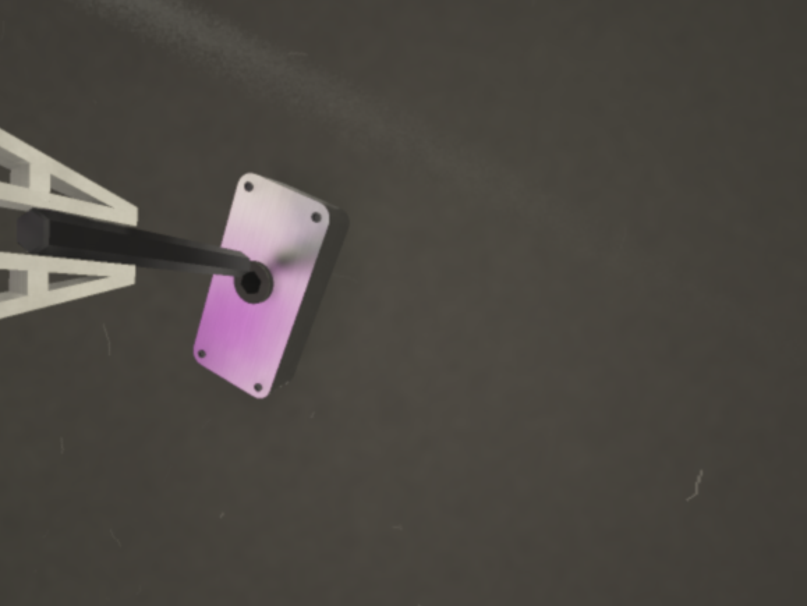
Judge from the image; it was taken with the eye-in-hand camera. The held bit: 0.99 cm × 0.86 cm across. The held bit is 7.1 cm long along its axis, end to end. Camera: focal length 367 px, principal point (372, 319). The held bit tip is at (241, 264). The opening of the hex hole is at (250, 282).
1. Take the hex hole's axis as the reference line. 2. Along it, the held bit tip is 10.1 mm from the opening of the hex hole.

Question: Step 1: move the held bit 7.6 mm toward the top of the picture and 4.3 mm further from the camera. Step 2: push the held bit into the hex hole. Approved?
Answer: Not yet. That move goes the wrong way. Swing the held bit's tail end 7° toward the bottom of the picture and 4° further from the camera, pivoting on its tip. Roll it 20° clockwise, as seen from its tail end. Move the held bit 7.6 mm toward the bottom of the picture and 4.3 mm further from the camera. Then slide it straight in.
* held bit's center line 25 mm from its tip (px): (194, 257)
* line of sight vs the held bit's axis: 35°
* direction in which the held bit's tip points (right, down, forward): [0.25, -0.05, 0.97]
